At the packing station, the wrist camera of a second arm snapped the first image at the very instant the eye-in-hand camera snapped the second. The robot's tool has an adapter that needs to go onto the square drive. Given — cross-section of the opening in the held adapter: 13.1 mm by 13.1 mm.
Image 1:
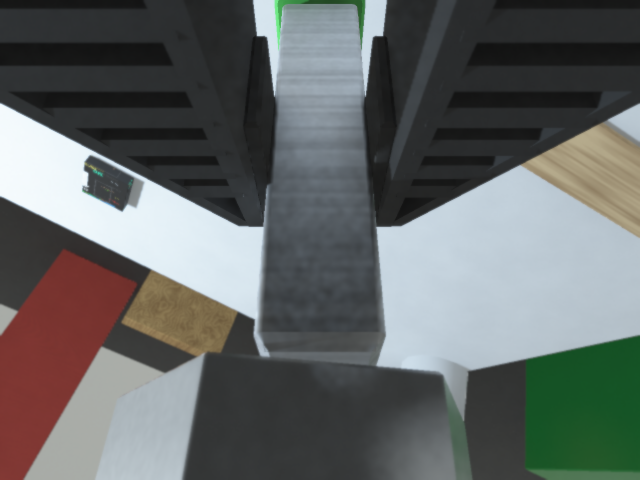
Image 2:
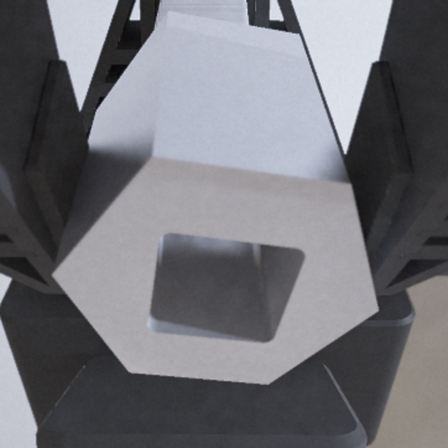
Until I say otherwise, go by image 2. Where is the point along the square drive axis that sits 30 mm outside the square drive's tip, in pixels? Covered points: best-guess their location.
(194, 217)
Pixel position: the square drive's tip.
(201, 81)
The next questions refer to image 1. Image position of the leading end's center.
(299, 408)
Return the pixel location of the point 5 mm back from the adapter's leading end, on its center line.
(296, 469)
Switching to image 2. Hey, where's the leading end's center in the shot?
(214, 127)
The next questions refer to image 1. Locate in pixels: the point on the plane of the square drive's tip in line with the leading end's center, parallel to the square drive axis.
(301, 355)
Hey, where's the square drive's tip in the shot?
(319, 368)
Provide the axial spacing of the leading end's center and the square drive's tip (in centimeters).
0.49 cm
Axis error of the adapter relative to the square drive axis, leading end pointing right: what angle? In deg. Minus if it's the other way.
2
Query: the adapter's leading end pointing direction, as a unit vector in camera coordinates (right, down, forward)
[0.03, -0.83, 0.55]
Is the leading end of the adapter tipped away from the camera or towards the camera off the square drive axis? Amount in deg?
0 degrees
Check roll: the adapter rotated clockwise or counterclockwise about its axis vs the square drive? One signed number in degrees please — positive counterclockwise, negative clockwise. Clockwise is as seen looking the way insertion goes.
-10
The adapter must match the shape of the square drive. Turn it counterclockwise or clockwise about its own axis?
counterclockwise
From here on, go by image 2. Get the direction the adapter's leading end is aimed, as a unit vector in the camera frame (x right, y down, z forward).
[-0.02, -0.71, 0.70]
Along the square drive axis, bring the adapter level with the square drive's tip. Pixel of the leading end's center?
(214, 110)
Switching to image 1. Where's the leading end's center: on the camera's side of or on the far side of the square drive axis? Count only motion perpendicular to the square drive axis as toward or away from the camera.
camera's side
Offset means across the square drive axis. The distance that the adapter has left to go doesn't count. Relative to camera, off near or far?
Near
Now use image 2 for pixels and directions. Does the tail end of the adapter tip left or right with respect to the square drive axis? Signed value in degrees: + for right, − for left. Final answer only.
2
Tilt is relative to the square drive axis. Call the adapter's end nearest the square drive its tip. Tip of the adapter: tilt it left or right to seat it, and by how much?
Right by 2°
